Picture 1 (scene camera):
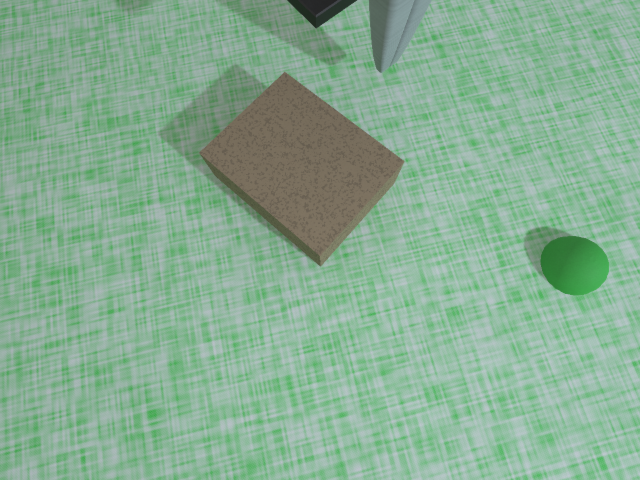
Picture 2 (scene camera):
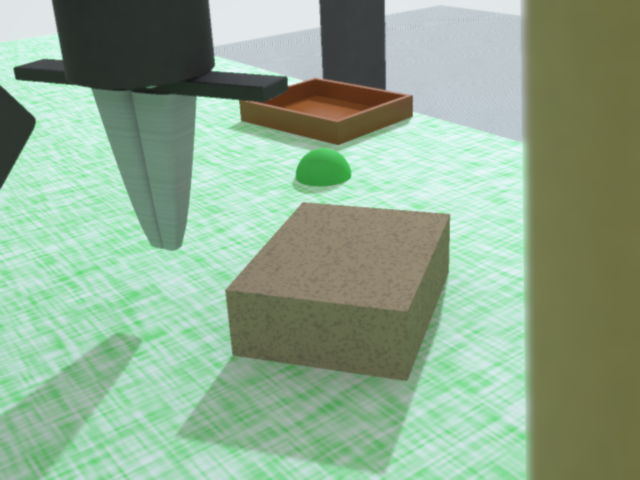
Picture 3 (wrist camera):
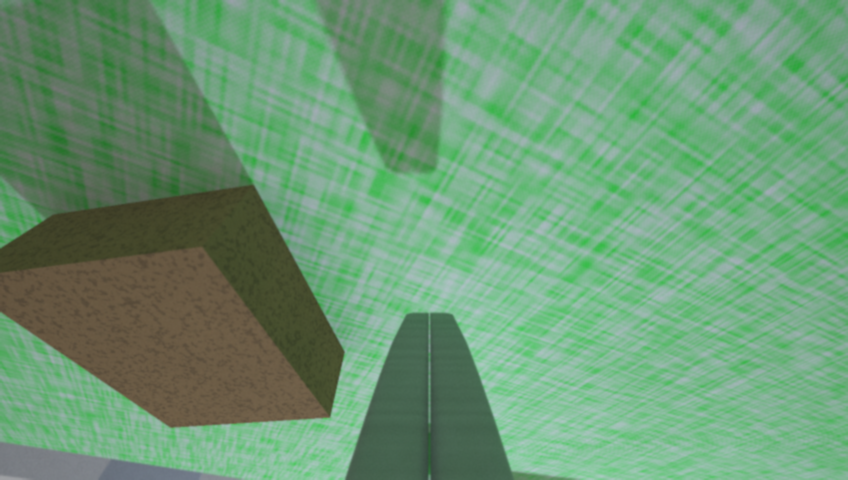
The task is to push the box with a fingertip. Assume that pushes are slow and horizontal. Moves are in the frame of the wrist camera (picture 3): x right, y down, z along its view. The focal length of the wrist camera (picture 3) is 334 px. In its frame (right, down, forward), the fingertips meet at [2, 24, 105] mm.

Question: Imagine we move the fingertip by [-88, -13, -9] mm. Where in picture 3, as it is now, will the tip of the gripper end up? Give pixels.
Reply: [123, 278]

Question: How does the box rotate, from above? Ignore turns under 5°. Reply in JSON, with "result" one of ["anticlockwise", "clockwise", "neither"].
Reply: {"result": "anticlockwise"}

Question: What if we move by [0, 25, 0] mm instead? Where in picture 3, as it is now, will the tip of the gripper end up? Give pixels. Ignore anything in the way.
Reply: [429, 396]
